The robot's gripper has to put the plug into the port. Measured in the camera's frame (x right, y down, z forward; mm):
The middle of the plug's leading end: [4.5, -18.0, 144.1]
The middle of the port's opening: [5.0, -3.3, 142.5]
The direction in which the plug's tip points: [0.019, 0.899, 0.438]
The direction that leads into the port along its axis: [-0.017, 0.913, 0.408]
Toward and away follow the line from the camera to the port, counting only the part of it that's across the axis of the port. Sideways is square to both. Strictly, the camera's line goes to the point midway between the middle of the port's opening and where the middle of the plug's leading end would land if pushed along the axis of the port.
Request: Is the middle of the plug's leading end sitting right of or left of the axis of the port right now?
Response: left
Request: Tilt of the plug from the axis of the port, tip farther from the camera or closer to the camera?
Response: farther
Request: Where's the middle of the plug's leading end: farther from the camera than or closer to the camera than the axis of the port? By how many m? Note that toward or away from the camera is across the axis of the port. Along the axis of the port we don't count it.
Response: farther, 0.0075 m
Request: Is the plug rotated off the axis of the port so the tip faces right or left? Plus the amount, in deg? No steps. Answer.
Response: right, 2°
